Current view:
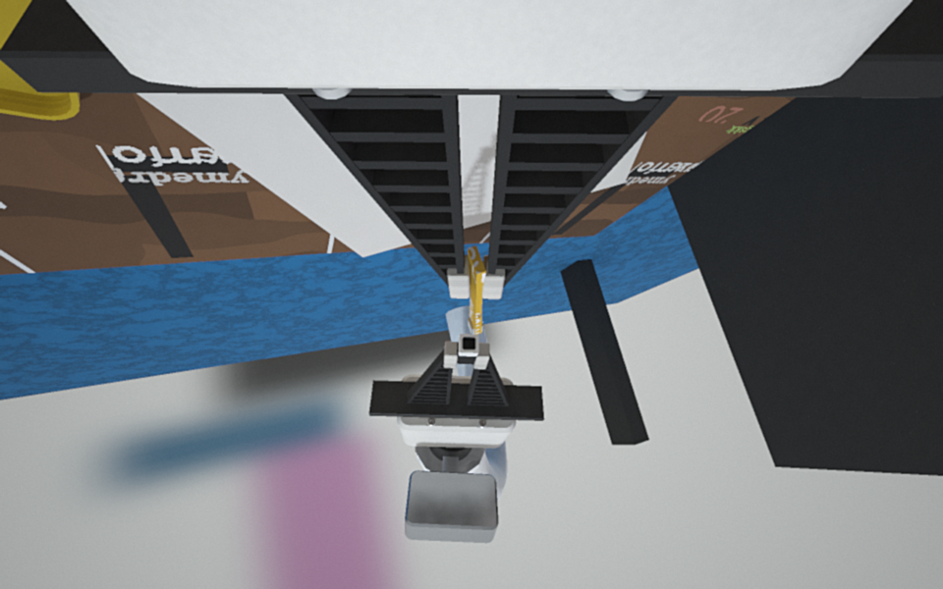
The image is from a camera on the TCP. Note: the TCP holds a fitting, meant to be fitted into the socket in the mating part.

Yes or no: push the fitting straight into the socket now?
No. Tilt the fitting's rear end 5° right, pivoting on its tip. Roll it 19° clockwise, as seen from its rear end. Move the fitting 1 mm left and 4 mm closer to the camera. Then slide it straight in.
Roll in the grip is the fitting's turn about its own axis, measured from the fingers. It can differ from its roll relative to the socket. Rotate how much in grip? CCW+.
-19°
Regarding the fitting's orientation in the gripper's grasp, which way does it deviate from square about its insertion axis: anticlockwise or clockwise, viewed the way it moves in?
Anticlockwise
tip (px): (475, 328)
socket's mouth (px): (469, 343)
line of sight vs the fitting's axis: 18°
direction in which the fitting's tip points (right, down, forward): [0.01, 0.38, 0.93]
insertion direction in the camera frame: [-0.07, 0.37, 0.93]
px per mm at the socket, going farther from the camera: 2.1
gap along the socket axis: 13 mm
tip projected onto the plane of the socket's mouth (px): (473, 336)
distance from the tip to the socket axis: 4 mm
